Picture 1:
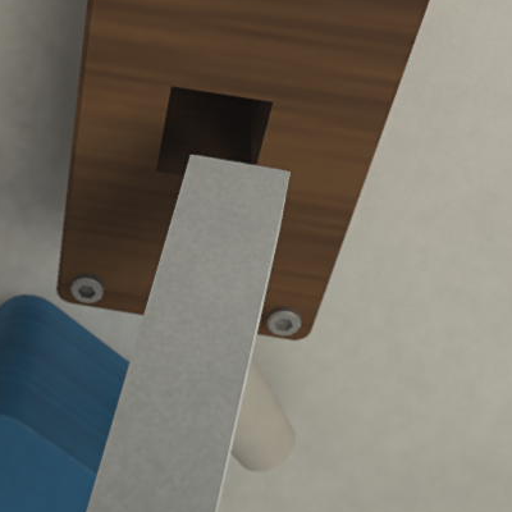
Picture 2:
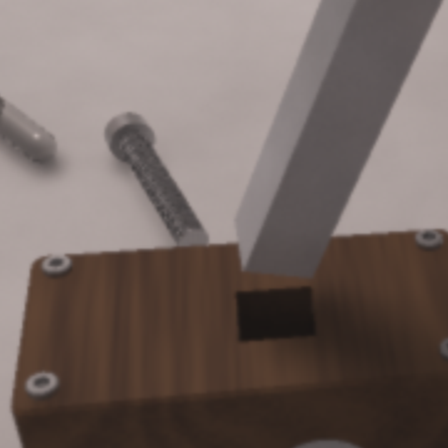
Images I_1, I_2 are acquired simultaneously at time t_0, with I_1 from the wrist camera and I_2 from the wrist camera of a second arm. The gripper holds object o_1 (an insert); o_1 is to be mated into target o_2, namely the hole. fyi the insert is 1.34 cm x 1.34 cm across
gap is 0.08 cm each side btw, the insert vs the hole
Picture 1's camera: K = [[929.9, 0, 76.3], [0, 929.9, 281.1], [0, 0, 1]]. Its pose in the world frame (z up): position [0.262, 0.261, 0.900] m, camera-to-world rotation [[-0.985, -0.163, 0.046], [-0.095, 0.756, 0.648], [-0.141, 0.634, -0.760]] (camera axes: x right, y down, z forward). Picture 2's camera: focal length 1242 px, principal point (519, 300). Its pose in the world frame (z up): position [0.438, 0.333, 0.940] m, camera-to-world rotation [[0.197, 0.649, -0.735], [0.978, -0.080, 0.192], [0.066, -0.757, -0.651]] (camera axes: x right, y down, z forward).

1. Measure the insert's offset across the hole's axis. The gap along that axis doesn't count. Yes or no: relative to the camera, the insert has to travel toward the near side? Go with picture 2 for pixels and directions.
Yes

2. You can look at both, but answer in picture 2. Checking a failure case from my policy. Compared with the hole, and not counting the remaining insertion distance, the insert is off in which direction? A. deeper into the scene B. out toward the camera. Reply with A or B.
A

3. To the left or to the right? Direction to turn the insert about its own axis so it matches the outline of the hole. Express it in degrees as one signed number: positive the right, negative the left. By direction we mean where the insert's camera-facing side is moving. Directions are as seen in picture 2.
-6

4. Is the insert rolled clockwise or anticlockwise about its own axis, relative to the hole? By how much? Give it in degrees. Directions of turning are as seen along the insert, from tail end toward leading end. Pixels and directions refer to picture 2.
6° anticlockwise

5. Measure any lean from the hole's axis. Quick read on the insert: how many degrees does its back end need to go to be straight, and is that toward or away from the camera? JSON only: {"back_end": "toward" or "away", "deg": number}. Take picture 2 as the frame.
{"back_end": "away", "deg": 7}

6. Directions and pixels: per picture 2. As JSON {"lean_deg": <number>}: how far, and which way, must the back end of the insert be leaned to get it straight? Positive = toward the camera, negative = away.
{"lean_deg": -7}
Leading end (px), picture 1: (237, 188)
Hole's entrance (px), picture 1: (212, 138)
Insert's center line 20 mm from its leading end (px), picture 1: (207, 308)
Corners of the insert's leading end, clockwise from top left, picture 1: (197, 154), (284, 169), (275, 220), (195, 205)
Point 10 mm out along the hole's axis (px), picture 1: (210, 174)
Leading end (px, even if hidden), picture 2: (271, 251)
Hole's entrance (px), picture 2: (275, 313)
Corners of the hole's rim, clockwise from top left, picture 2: (235, 291), (311, 286), (317, 335), (237, 342)
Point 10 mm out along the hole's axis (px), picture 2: (272, 274)
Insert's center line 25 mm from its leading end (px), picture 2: (312, 156)
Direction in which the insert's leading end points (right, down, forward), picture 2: [-0.42, 0.65, 0.63]
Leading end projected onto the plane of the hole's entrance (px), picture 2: (275, 300)
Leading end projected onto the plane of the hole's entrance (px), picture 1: (238, 143)
